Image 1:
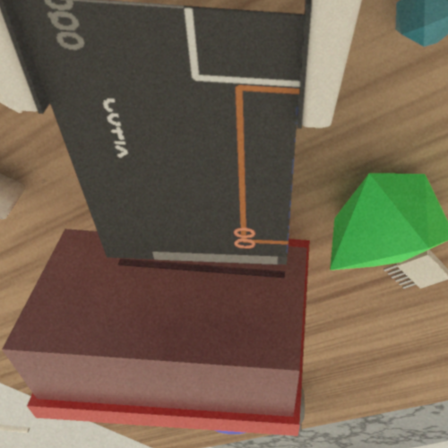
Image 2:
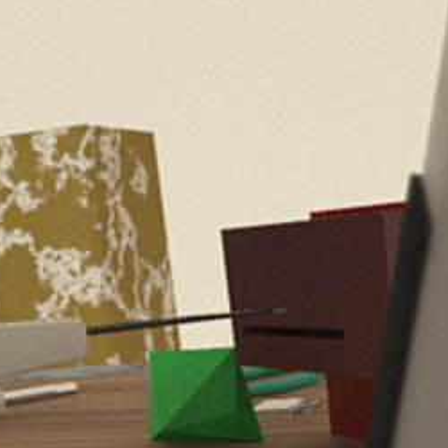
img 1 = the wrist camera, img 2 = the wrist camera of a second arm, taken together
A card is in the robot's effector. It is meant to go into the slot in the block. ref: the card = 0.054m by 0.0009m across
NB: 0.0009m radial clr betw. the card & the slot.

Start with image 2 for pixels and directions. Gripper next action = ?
Turn the card 3 degrees clockwise, as seen from its tail end. Shift the card 8 mm down in the image. Then slide it straight in.
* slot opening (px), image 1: [202, 268]
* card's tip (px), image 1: [197, 260]
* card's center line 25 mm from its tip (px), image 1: [190, 208]
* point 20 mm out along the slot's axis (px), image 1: [197, 231]
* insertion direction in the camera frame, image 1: [-0.08, 0.75, 0.65]
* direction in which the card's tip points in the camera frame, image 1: [-0.08, 0.73, 0.68]
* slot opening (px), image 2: [289, 332]
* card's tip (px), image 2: [237, 313]
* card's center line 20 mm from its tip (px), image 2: [175, 320]
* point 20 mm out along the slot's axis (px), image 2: [230, 341]
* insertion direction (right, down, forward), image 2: [0.84, -0.21, 0.49]
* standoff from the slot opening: 16 mm
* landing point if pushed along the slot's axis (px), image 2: [284, 306]
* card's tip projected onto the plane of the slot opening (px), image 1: [201, 288]
